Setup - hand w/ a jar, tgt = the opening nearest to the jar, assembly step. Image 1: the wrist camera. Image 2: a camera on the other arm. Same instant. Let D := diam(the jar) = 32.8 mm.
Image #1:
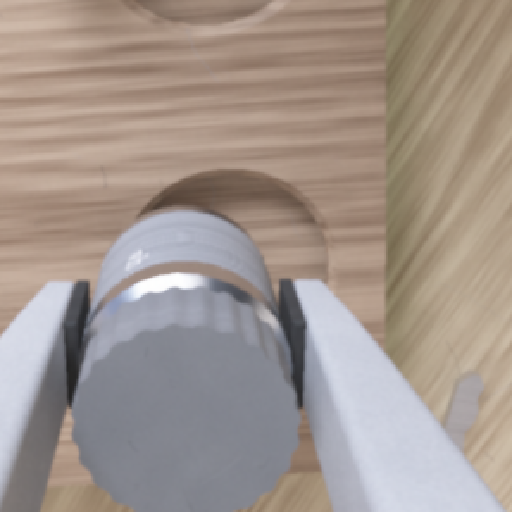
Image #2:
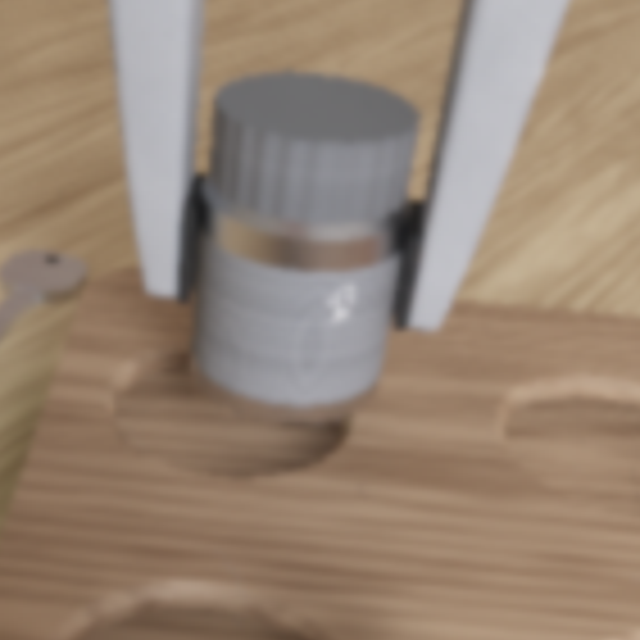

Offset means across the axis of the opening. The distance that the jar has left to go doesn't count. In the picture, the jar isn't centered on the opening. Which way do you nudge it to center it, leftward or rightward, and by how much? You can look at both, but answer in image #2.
Leftward, 9 mm
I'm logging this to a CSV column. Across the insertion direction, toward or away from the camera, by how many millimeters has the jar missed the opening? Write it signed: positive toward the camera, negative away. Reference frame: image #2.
2
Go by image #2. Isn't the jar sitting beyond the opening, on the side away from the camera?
No
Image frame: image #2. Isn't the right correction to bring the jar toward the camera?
No
